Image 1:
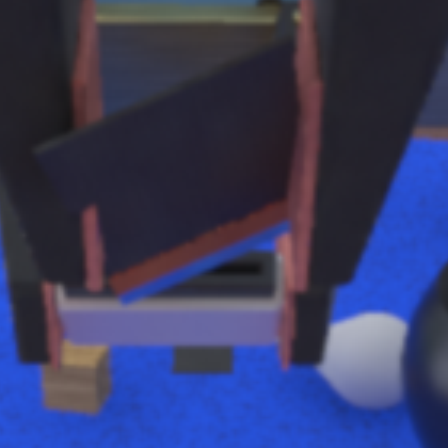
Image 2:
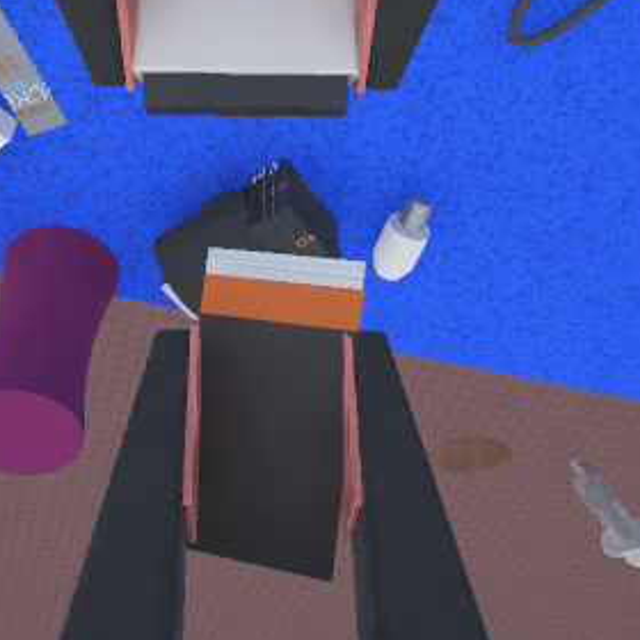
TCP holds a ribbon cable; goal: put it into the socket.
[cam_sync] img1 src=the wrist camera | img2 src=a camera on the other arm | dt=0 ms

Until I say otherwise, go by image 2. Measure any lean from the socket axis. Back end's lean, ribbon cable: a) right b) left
b

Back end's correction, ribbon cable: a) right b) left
a

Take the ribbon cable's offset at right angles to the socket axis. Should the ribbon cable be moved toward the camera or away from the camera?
toward the camera

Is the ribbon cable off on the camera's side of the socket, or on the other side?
the other side

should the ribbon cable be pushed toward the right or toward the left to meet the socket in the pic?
toward the left
